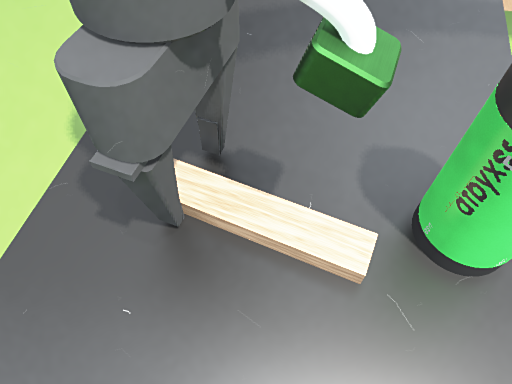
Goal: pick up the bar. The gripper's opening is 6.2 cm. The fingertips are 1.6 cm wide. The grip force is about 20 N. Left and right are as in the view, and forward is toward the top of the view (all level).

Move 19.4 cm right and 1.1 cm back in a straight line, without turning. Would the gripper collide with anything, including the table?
Yes.
